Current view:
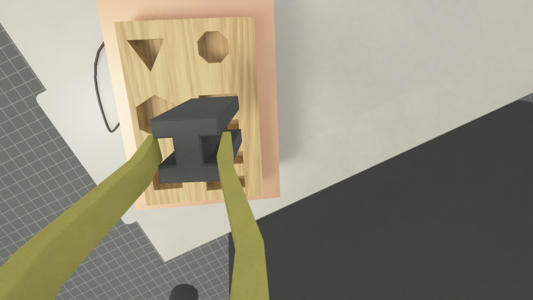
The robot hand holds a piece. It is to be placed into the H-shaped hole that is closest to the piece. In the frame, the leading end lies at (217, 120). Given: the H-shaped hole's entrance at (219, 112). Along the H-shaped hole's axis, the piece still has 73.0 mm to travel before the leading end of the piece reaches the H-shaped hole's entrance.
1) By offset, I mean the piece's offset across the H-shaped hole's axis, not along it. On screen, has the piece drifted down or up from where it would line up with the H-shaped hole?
Up
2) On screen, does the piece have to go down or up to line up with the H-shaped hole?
Down
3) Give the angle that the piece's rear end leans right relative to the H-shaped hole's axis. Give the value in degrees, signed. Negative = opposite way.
-9
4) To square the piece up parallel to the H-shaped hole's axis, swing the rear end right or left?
right
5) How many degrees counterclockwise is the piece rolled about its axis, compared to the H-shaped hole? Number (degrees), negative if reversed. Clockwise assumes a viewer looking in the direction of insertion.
1
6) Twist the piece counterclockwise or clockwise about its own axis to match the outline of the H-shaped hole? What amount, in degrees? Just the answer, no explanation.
1 degree clockwise
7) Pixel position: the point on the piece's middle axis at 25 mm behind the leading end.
(211, 126)
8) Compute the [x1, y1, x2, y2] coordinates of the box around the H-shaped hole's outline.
[199, 93, 238, 132]
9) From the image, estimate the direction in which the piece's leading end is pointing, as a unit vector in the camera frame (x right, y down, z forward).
[0.04, -0.29, 0.96]
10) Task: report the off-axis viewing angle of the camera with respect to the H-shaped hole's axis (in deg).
12
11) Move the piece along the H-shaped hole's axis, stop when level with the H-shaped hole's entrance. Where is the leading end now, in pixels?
(219, 105)
